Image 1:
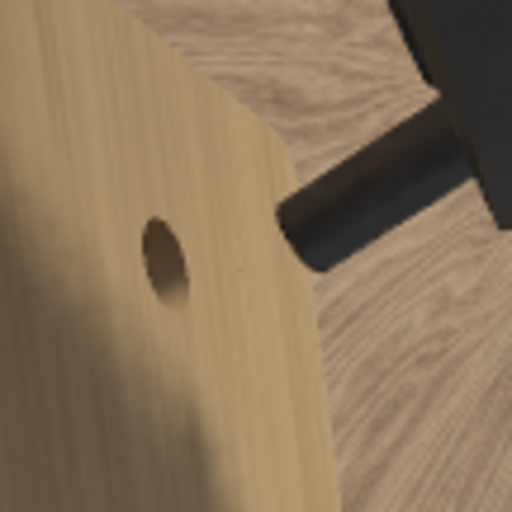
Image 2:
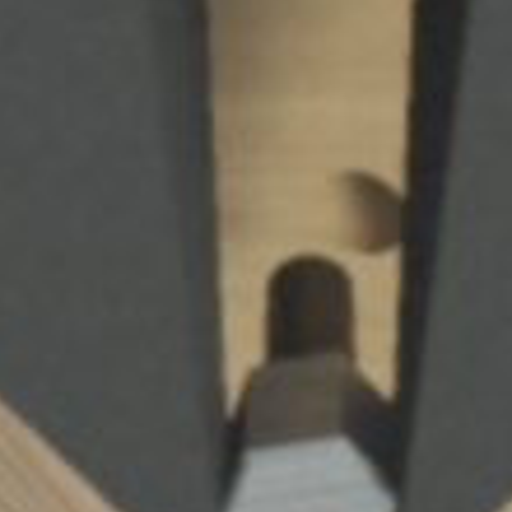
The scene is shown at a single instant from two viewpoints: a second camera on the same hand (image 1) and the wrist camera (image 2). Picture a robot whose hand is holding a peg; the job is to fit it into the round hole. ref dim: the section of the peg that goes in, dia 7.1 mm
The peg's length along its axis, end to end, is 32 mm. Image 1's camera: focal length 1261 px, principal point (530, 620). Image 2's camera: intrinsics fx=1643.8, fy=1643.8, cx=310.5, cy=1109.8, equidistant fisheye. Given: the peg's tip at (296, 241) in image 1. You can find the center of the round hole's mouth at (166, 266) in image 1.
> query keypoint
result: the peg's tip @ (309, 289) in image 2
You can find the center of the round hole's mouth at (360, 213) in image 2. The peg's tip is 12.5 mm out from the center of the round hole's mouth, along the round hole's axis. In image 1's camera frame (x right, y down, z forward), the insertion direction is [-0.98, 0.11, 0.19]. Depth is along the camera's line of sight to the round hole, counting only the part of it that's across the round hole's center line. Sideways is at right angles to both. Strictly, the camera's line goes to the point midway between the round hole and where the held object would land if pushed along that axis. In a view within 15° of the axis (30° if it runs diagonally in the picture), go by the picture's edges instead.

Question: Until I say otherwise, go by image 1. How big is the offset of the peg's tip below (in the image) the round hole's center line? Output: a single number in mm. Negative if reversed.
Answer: 0
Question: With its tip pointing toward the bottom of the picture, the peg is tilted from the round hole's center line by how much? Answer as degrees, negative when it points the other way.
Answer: 21
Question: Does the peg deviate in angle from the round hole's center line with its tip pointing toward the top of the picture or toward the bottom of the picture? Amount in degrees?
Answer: Down, 21°
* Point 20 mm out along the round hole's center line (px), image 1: (377, 229)
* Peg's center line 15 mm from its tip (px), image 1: (439, 149)
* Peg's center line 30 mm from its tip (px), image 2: (309, 500)
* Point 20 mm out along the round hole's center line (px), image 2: (273, 339)
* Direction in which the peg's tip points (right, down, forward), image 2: [0.00, -0.84, 0.55]
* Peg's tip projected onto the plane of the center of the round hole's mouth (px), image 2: (362, 213)
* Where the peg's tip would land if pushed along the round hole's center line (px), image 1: (166, 264)
